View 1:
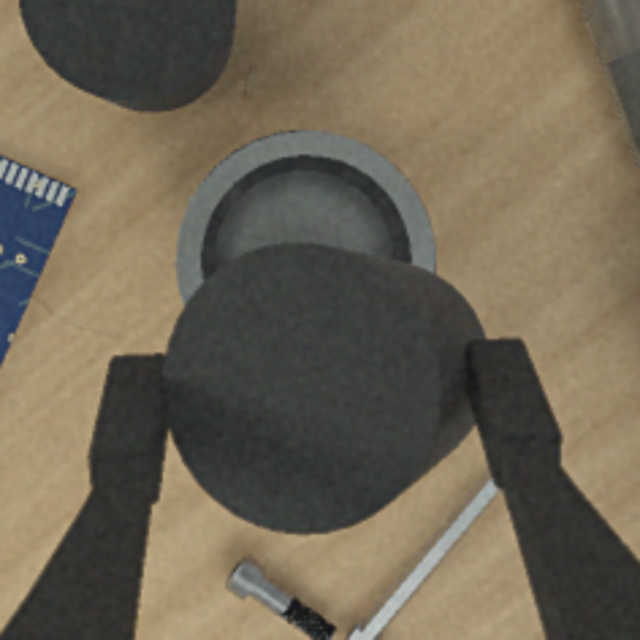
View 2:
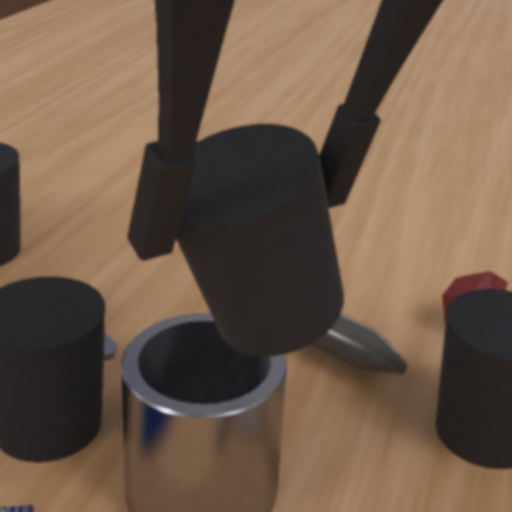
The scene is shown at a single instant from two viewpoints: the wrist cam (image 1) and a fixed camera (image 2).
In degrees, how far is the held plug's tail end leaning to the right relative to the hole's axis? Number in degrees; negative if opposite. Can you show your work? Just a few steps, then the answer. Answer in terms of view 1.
Leading end at (386, 367)
30 mm back along its center line: (321, 383)
If it were straight, that would be at (402, 385)
The difference has a component of 80.2 px to the left
At about 8.15 px/mm, that's 80.2 / 8.15 = 9.8 mm
Its tail end leans asin(9.8 / 30) = 19° that way, so its leading end points to the right
So: -19
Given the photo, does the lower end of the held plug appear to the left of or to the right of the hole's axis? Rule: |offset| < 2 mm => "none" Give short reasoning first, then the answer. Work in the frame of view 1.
Leading end at (386, 367), hole at (306, 260)
Gap along the axis ≈ 21.6 mm
Pushed straight in, it lands at (377, 357)
Its miss has a component of 71.0 px to the right
Scale that way ≈ 6.38 px/mm
Offset = 71.0 / 6.38 = 11.1 mm
So: right
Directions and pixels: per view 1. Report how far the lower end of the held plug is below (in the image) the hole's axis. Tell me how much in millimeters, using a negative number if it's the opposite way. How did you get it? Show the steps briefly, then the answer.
Leading end at (386, 367), hole at (306, 260)
Gap along the axis ≈ 21.6 mm
Pushed straight in, it lands at (377, 357)
Its miss has a component of 96.5 px toward the bottom of the picture
Scale that way ≈ 6.38 px/mm
Offset = 96.5 / 6.38 = 15.1 mm
So: +15.1
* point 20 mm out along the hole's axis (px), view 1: (308, 261)
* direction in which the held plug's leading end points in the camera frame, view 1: [0.32, -0.04, 0.95]
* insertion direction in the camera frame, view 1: [-0.01, -0.05, 1.00]
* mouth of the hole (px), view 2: (205, 359)
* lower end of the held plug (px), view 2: (280, 305)
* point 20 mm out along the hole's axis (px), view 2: (206, 291)
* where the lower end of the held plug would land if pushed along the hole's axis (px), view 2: (275, 380)
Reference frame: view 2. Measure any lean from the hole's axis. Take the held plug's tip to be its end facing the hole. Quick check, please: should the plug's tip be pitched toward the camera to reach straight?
Yes
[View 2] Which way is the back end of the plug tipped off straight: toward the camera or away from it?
The back end is tipped toward the camera.
